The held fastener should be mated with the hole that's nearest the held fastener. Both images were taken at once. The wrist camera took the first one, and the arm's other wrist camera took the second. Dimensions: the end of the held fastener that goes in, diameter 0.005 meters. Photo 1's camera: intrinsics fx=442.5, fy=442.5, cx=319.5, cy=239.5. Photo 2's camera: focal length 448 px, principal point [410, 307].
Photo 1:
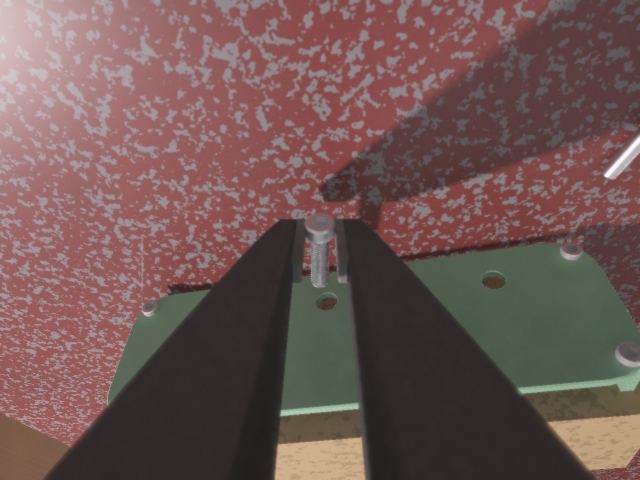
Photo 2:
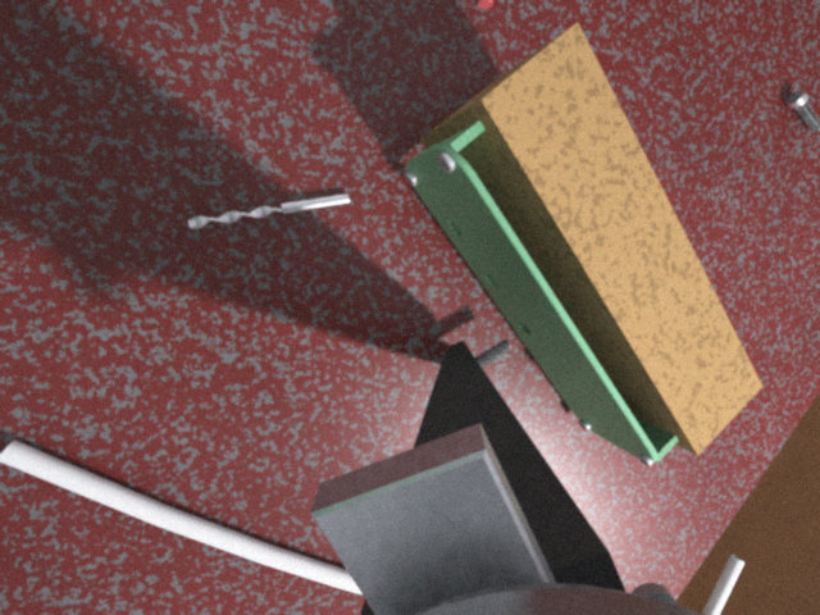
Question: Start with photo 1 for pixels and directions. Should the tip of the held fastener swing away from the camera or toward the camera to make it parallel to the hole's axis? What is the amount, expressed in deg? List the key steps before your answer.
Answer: Tip at [319, 281]
20 mm back along its center line: [319, 230]
If it were straight, that would be at [303, 231]
The difference has a component of 3.3 px toward the camera
At about 2.63 px/mm, that's 3.3 / 2.63 = 1.3 mm
Its rear end leans asin(1.3 / 20) = 4° that way, so its tip points away from the camera
=> toward, 4°
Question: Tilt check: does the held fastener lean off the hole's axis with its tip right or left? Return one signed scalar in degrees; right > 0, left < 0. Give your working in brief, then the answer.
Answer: Tip at [319, 281]
20 mm back along its center line: [319, 230]
If it were straight, that would be at [303, 231]
The difference has a component of 15.7 px right
At about 3.97 px/mm, that's 15.7 / 3.97 = 4.0 mm
Its rear end leans asin(4.0 / 20) = 12° that way, so its tip points left
=> -12
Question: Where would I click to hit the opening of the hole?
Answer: [326, 301]
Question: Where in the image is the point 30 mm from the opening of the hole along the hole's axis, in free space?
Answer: [303, 228]
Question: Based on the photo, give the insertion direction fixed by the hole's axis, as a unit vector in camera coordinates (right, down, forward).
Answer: [0.21, 0.70, 0.68]
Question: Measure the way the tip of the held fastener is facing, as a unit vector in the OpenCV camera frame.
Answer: [0.00, 0.71, 0.71]
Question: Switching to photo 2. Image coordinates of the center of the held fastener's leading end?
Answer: [507, 344]
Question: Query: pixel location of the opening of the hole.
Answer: [524, 328]
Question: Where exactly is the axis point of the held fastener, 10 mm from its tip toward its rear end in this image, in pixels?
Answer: [486, 357]
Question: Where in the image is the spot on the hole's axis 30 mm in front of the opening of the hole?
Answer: [468, 380]
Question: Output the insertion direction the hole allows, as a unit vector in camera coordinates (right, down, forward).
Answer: [0.75, -0.65, 0.15]
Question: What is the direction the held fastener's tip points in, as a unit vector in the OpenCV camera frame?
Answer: [0.85, -0.48, 0.22]
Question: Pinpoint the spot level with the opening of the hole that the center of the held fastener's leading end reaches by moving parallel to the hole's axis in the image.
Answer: [524, 328]
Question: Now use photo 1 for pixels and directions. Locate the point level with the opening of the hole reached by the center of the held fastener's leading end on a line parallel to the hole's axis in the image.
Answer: [326, 301]
